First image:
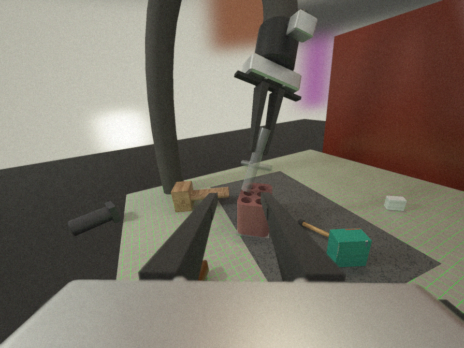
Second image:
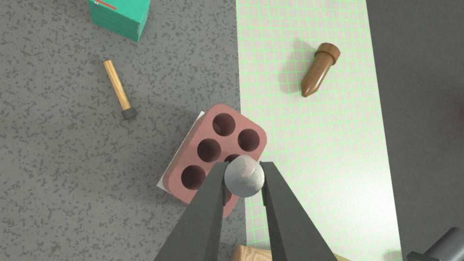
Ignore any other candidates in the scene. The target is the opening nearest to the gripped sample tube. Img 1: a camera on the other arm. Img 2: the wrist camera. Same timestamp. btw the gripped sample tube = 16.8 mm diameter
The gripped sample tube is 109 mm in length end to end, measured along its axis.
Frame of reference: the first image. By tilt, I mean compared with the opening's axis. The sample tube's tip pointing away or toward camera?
toward

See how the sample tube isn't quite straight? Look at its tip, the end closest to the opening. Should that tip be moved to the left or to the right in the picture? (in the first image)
Right

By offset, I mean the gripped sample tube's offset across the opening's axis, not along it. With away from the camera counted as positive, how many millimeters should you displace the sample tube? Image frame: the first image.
2.2 mm

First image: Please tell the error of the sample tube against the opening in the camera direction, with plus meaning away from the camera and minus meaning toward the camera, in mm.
-2.2 mm

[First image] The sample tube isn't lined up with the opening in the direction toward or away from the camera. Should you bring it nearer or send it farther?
Farther

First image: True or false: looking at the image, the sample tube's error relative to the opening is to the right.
False

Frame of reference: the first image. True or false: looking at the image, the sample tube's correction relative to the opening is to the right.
True

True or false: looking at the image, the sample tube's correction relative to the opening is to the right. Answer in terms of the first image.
True
